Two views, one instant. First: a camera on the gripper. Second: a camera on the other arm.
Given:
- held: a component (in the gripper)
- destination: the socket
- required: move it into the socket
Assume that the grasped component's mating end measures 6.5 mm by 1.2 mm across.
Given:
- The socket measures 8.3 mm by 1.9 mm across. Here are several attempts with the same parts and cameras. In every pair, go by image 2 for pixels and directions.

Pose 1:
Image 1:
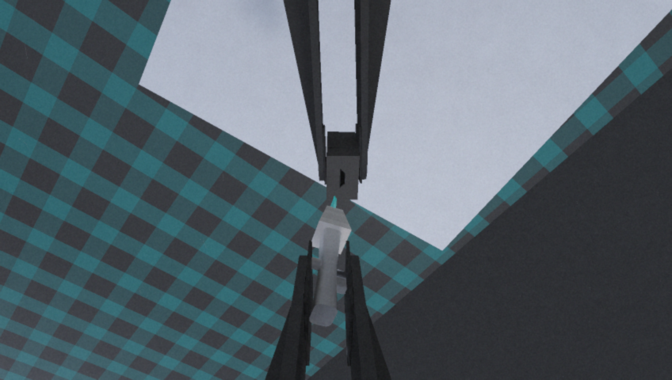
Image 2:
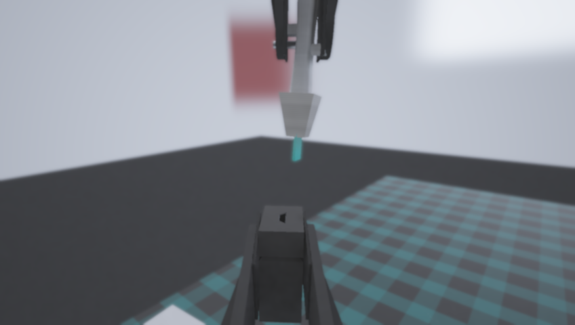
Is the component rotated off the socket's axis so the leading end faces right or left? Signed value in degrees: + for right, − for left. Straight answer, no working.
-3.4
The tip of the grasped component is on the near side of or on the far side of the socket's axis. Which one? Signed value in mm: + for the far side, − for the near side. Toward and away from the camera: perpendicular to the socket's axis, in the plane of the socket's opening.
+0.6
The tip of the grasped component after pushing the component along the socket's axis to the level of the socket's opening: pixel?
(294, 216)

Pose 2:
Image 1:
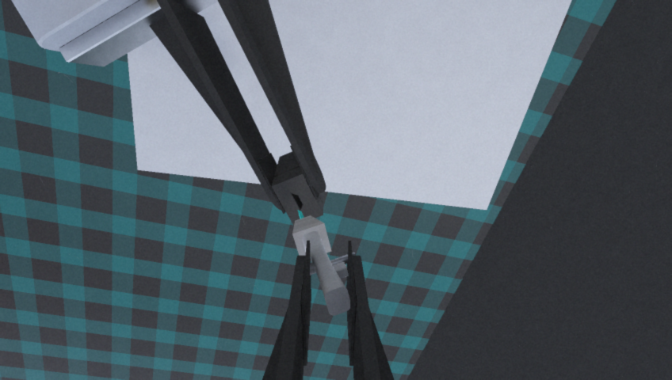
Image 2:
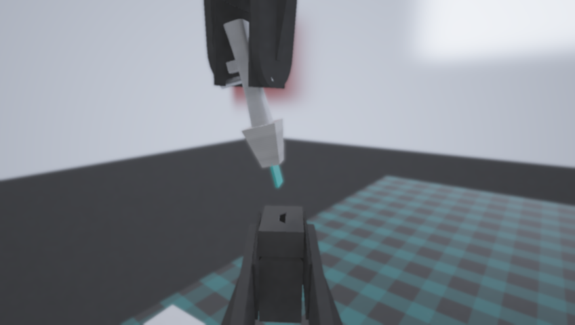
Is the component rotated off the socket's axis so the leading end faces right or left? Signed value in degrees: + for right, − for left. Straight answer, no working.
+14.7
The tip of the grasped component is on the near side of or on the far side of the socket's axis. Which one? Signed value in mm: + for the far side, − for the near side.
+1.4
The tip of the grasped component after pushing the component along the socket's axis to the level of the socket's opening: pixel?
(278, 215)

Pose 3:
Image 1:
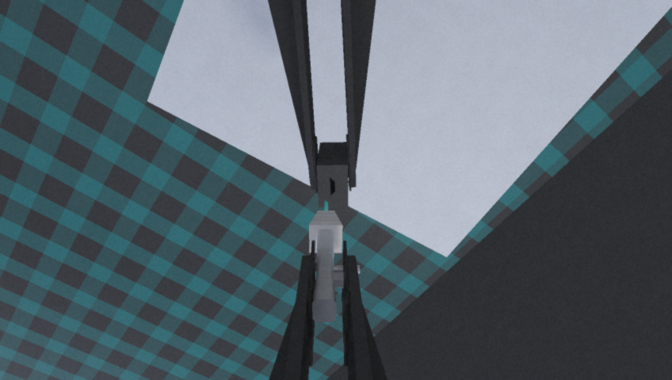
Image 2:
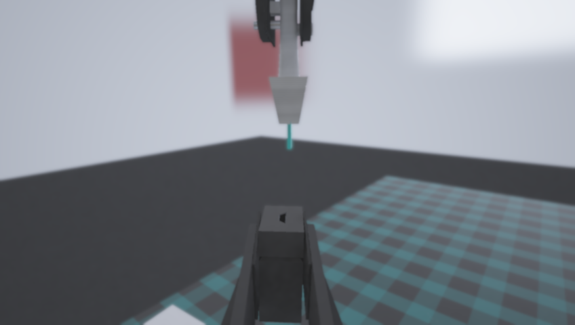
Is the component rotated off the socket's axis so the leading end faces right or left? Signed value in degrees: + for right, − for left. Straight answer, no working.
+1.1
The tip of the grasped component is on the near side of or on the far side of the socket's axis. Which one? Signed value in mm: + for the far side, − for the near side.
-2.9
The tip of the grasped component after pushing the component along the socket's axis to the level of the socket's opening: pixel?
(288, 221)
